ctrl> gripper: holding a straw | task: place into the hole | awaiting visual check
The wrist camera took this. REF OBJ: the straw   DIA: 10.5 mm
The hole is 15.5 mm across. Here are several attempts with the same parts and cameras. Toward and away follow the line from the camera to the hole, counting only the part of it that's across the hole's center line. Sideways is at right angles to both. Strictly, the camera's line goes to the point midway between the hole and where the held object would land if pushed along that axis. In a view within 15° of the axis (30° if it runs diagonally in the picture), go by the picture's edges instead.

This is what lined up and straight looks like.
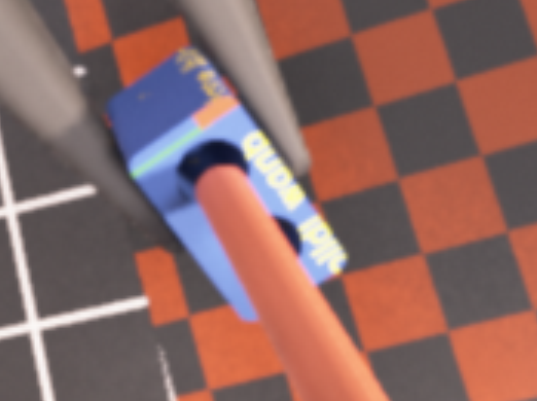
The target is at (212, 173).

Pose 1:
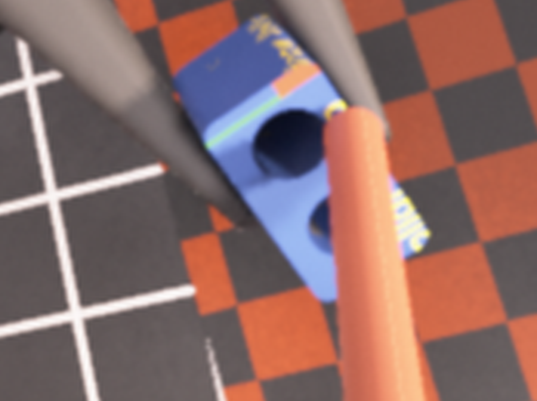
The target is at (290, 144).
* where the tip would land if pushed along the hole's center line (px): (344, 123)

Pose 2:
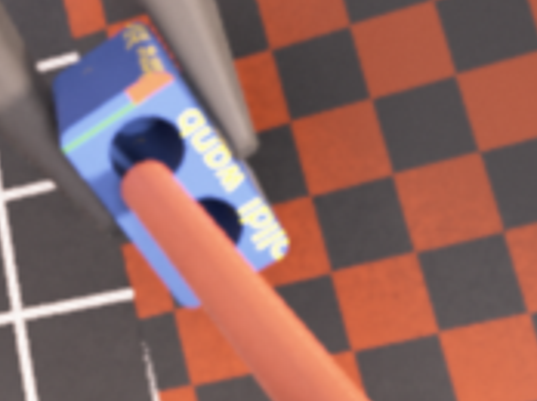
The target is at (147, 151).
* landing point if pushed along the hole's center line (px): (144, 178)

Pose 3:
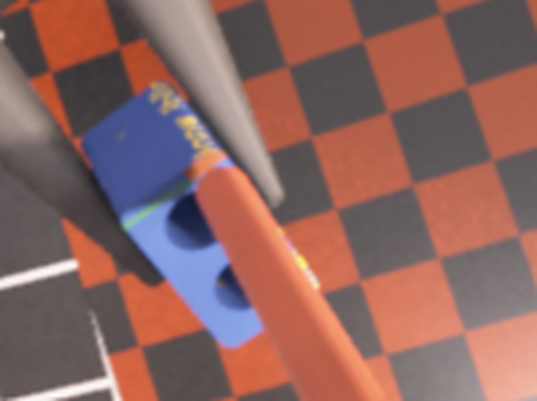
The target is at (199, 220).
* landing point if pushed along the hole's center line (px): (204, 166)

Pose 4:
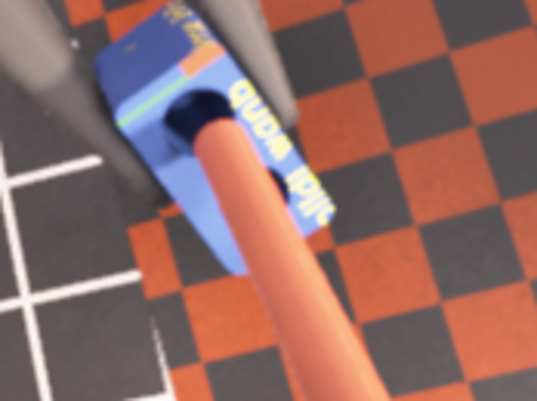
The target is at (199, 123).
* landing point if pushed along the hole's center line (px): (207, 122)

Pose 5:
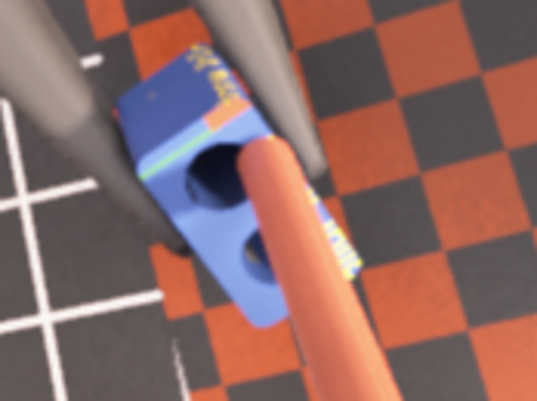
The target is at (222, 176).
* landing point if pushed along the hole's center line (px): (262, 157)

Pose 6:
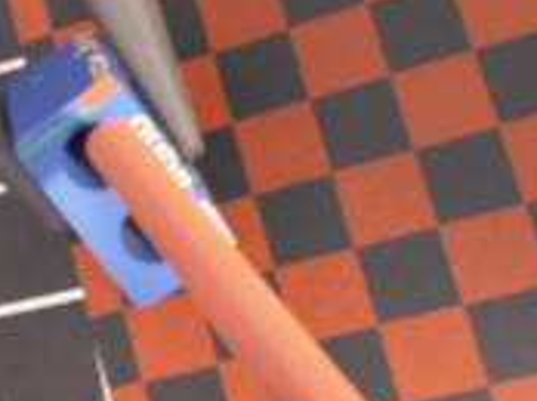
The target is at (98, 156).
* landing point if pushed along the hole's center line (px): (103, 121)

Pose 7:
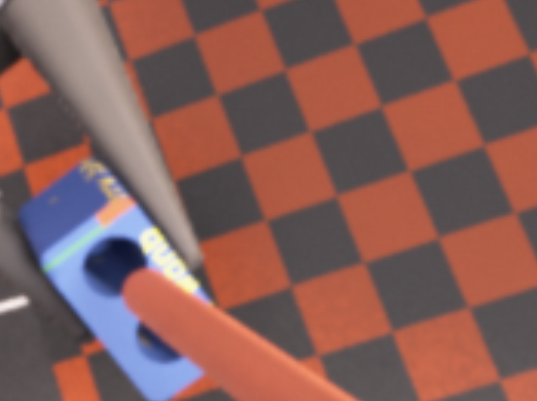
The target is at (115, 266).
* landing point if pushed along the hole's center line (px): (114, 246)
